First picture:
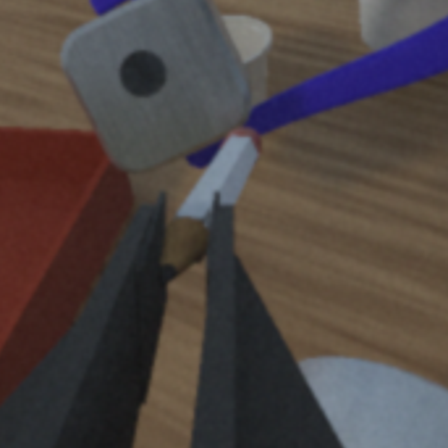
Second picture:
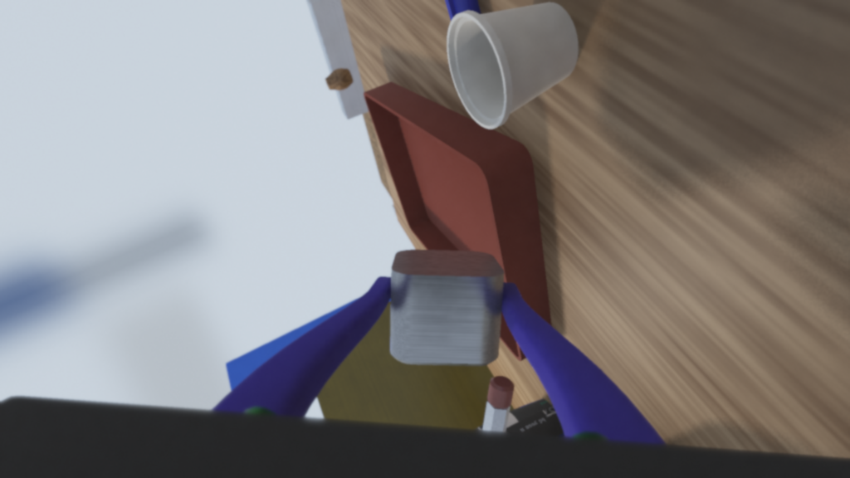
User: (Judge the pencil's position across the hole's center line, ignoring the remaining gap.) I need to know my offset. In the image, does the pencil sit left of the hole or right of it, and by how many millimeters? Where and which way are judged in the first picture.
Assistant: Right of it, 22.7 mm

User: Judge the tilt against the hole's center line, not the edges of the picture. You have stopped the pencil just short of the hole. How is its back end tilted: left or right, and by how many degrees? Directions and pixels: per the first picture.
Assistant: Left, 7°

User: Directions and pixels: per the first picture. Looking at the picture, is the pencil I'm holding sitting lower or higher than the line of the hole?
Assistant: lower

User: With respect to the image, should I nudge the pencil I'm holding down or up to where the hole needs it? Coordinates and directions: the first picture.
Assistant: up

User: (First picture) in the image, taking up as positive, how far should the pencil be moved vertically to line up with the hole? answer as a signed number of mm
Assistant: +14.4 mm
